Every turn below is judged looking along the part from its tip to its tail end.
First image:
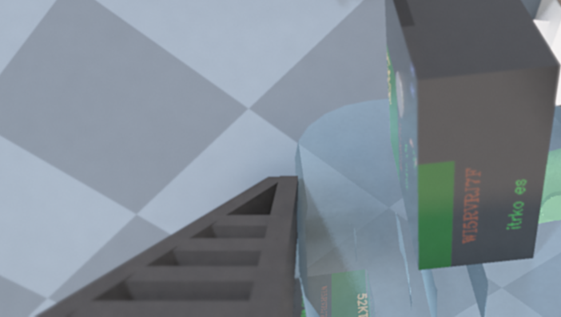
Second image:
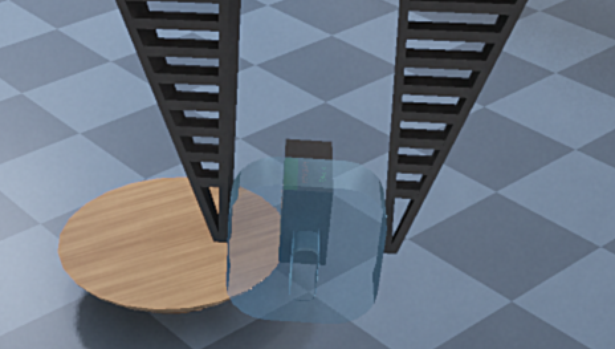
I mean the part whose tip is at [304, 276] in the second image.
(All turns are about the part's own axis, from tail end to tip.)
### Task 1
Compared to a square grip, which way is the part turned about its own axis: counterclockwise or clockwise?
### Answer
Clockwise

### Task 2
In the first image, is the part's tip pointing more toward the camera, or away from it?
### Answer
Away
